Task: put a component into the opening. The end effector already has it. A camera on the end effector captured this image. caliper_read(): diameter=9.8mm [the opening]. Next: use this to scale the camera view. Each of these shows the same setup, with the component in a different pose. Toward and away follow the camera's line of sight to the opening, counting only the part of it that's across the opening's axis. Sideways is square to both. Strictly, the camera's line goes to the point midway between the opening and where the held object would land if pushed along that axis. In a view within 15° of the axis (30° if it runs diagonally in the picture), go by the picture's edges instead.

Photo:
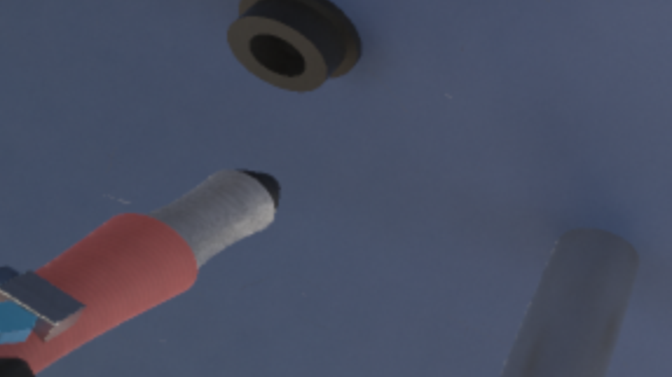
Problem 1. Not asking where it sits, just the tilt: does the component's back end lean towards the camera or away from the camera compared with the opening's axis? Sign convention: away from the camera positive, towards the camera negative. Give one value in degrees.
-12
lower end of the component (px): (267, 184)

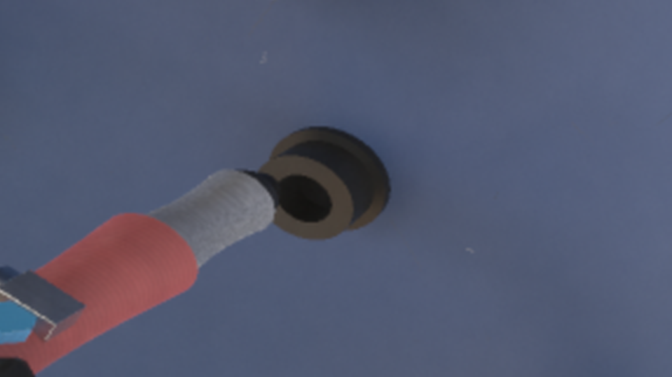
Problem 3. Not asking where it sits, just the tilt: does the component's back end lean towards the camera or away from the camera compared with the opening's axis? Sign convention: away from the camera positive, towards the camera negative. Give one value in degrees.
+3
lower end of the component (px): (267, 184)

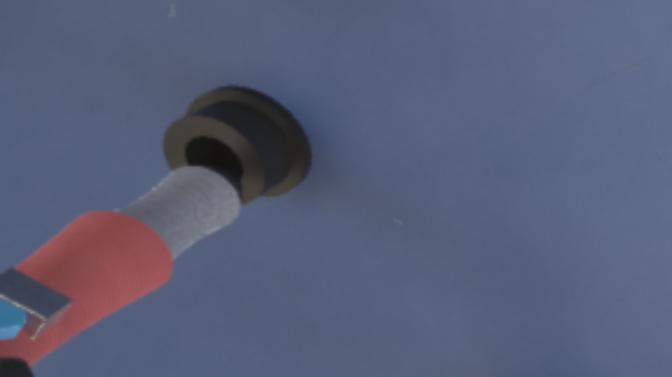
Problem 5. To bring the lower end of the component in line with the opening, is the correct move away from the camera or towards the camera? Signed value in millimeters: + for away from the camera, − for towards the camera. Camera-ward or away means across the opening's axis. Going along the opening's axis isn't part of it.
+2.5
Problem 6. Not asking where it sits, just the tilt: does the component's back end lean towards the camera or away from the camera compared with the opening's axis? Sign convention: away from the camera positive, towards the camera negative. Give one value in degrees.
-6
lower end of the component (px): (227, 180)

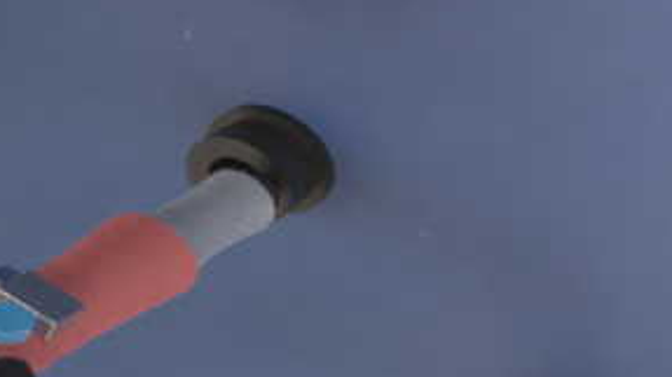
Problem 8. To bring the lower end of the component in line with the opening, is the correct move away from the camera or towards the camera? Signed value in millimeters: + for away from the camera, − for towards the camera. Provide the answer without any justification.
+4.8
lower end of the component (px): (267, 184)

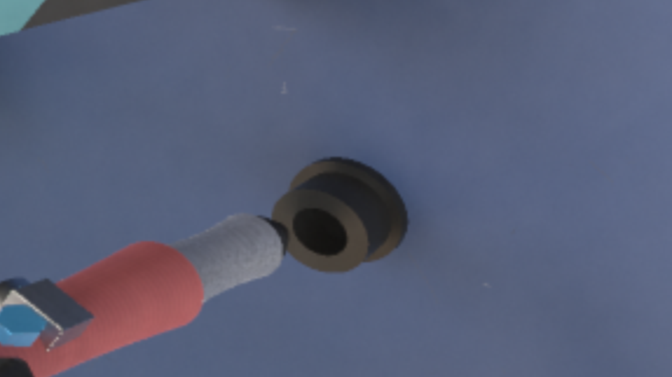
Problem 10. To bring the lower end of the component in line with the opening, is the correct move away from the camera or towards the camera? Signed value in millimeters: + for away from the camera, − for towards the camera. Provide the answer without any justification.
-3.2
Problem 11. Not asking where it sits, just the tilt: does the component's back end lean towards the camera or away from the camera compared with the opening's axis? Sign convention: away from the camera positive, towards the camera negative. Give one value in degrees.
-6
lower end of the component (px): (277, 233)

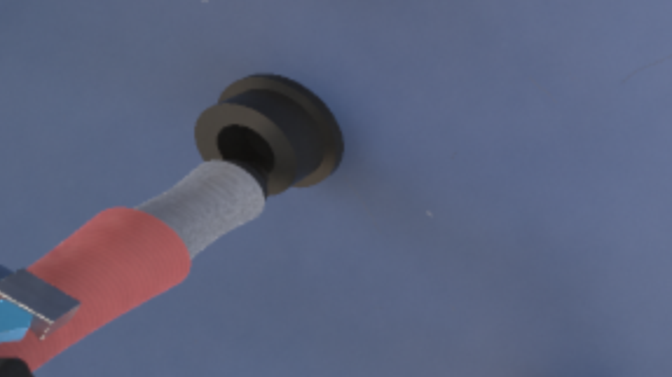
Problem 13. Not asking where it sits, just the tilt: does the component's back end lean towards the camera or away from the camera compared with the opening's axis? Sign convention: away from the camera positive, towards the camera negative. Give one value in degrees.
-2
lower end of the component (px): (255, 174)
